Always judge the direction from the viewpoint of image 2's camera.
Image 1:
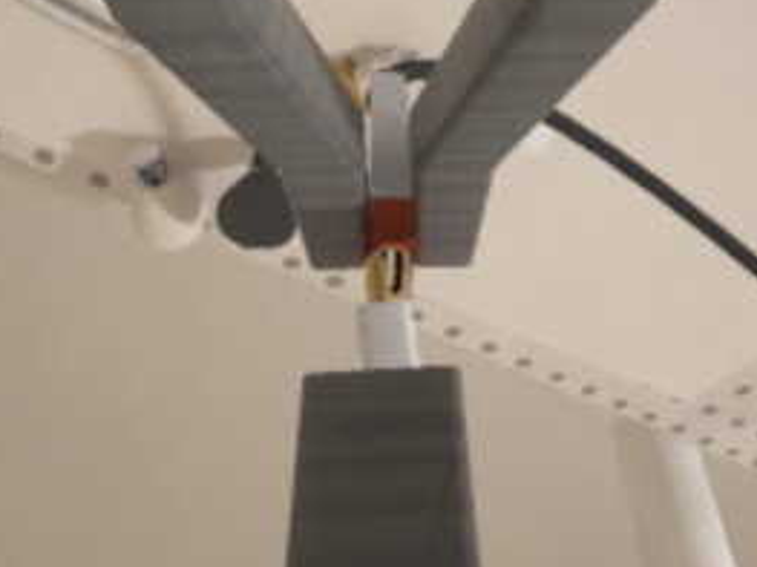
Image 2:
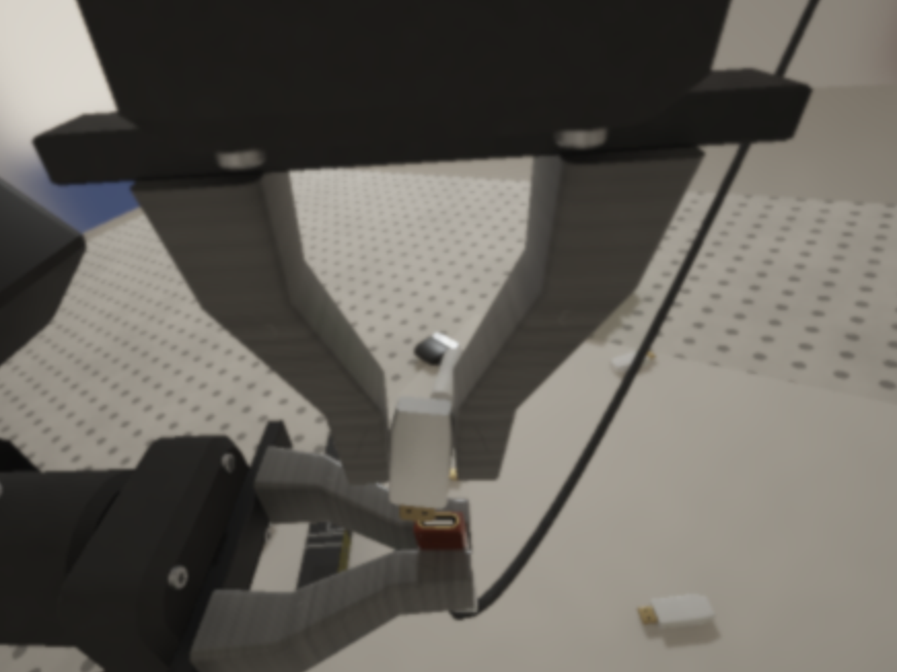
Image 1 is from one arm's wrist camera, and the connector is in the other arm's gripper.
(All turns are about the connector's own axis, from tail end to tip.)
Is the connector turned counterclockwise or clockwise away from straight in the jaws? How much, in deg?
6° clockwise
